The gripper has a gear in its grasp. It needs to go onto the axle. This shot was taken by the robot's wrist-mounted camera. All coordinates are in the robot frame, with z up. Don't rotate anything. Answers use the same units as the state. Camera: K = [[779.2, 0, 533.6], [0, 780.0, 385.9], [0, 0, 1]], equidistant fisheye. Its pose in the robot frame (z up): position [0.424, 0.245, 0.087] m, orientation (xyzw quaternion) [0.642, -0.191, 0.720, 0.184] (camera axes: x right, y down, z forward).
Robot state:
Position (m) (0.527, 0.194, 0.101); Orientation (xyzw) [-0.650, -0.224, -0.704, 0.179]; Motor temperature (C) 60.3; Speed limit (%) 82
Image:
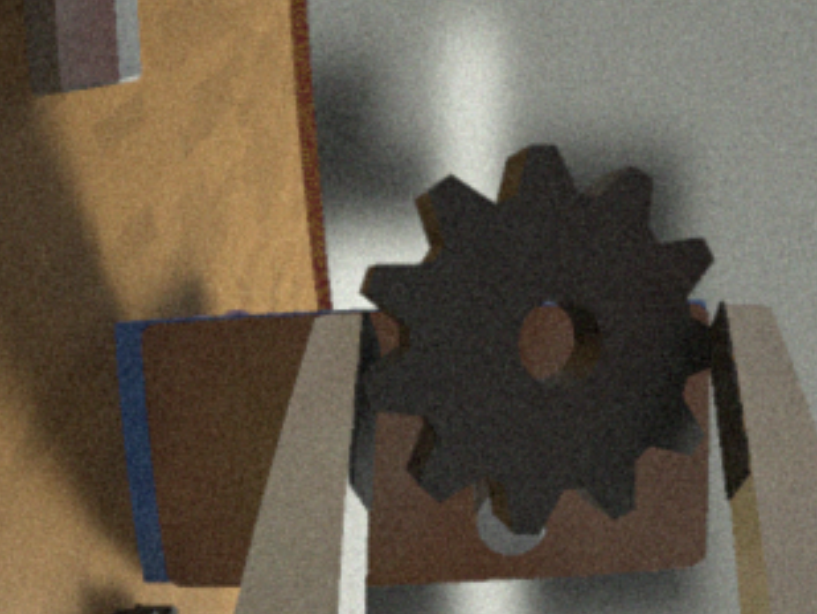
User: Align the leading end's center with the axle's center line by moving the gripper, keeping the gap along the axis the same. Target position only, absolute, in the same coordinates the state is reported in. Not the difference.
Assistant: (0.514, 0.165, 0.097)
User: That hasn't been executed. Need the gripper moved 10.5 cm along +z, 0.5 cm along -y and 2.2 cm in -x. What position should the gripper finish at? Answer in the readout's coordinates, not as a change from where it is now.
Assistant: (0.505, 0.189, 0.206)
